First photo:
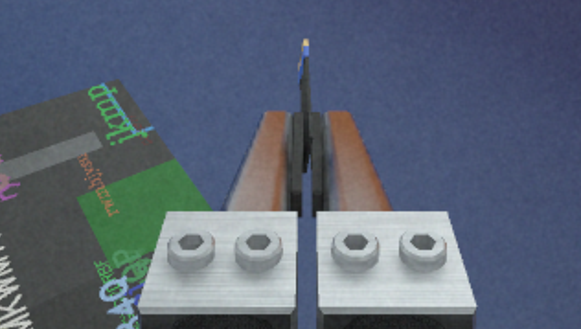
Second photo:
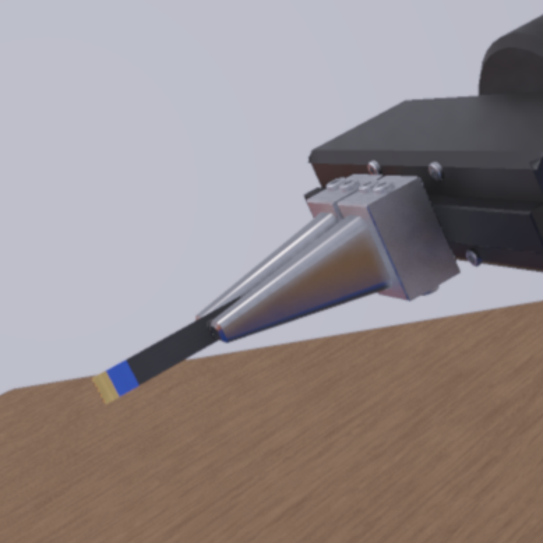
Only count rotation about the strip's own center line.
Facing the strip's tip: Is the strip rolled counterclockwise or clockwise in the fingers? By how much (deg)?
Counterclockwise, 10 degrees

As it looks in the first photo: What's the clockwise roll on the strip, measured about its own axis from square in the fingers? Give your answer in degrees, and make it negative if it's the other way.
10

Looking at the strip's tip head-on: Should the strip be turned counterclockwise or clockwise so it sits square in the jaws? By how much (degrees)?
Clockwise, 10 degrees

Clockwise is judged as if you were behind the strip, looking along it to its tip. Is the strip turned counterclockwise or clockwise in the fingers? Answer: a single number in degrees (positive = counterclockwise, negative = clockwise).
-10
